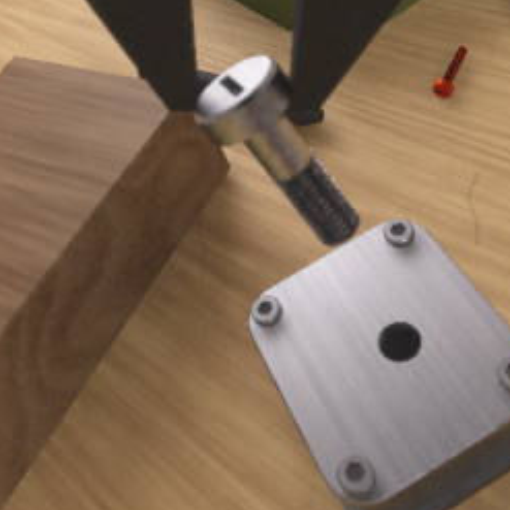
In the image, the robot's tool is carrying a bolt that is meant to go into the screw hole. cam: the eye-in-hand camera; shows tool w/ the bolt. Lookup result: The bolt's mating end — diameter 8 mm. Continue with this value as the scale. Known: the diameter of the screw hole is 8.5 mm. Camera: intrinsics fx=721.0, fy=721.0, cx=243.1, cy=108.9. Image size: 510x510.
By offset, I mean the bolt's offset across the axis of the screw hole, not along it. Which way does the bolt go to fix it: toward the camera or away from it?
Toward the camera, 3.3 mm.
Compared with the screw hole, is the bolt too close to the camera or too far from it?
Too far
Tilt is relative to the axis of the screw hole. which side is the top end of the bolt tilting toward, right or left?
left
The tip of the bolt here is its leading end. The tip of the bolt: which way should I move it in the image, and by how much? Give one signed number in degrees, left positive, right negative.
14°
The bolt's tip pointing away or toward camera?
toward
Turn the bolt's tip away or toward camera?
away
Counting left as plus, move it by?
-3.0 mm
